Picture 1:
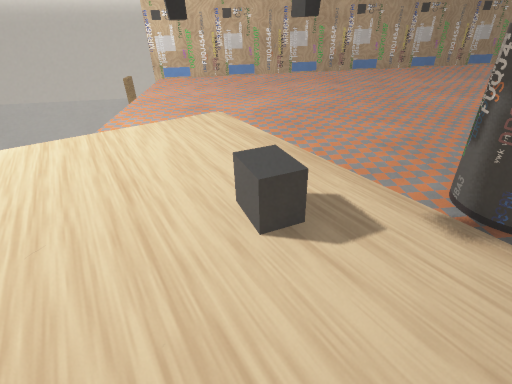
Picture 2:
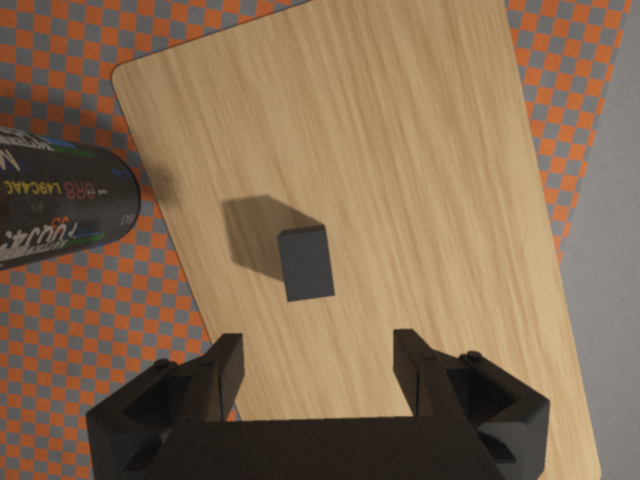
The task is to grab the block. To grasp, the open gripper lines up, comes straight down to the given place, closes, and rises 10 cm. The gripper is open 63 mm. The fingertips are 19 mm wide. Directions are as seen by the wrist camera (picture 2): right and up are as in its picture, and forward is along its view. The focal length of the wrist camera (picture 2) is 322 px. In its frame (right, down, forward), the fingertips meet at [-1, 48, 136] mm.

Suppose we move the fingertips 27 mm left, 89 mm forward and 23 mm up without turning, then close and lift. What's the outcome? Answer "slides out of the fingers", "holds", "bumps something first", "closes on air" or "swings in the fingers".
bumps something first

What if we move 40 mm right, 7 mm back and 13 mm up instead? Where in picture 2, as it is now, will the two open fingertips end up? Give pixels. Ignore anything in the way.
[340, 328] and [496, 324]

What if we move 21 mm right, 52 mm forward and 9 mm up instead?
[301, 307] and [408, 304]

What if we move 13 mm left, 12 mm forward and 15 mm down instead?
[220, 378] and [358, 374]

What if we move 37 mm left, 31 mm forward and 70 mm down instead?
[186, 468] and [308, 464]

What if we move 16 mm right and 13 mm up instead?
[282, 324] and [431, 320]

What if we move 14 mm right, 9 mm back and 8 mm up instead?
[274, 342] and [433, 338]

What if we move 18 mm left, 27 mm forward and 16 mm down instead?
[221, 366] and [345, 362]

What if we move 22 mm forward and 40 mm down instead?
[254, 419] and [382, 416]
